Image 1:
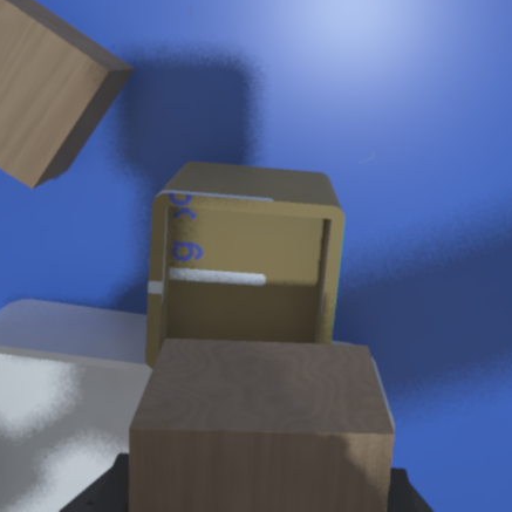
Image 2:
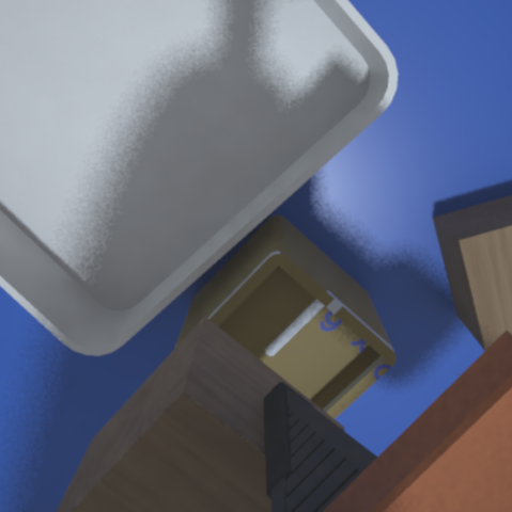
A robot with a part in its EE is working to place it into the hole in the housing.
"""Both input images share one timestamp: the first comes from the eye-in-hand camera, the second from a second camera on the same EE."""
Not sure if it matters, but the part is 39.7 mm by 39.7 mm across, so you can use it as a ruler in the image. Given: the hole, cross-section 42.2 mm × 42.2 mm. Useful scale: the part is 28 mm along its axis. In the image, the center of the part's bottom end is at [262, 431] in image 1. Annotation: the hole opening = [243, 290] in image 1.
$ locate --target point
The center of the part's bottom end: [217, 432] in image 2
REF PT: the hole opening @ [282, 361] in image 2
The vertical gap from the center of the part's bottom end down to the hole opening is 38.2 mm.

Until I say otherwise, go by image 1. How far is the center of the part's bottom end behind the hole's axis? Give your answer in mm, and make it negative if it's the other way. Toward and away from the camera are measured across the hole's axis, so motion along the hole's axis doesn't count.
14
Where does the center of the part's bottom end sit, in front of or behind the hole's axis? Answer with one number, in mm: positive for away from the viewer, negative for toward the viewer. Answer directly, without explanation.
14
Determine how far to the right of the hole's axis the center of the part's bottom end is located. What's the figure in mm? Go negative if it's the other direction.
7
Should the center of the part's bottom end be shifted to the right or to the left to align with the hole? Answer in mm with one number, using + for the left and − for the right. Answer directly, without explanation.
7
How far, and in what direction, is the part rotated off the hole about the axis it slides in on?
2 degrees counterclockwise
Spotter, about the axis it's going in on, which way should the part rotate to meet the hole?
Clockwise
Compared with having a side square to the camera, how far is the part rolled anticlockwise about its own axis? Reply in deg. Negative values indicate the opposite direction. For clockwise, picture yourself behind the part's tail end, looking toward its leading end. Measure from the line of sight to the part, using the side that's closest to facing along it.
-1
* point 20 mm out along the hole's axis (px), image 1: [238, 324]
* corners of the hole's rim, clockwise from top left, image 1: [166, 205], [331, 219], [315, 368], [158, 358]
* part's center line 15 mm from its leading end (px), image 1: [260, 485]
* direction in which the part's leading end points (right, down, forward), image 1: [-0.06, -0.20, 0.98]
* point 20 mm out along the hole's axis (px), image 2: [283, 401]
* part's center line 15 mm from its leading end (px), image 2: [209, 482]
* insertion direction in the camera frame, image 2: [0.02, -0.23, 0.97]
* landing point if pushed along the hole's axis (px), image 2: [230, 347]
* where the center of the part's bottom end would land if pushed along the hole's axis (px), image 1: [266, 341]
